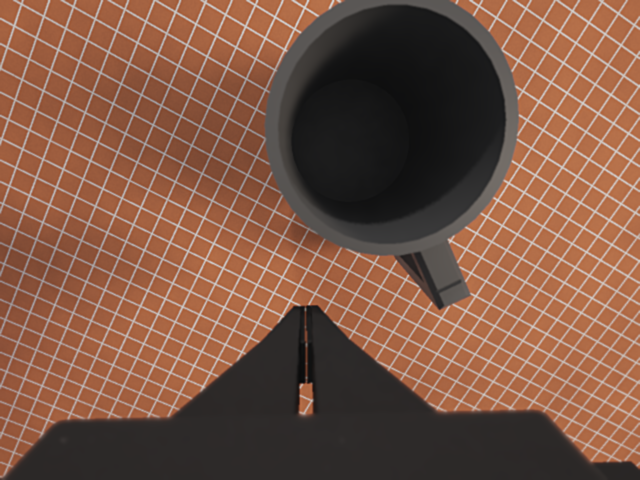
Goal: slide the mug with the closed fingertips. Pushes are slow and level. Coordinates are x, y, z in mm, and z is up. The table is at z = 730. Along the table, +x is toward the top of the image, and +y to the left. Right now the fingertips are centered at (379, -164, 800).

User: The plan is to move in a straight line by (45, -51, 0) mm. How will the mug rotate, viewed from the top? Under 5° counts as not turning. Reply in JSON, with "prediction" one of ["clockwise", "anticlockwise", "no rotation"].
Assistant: {"prediction": "anticlockwise"}
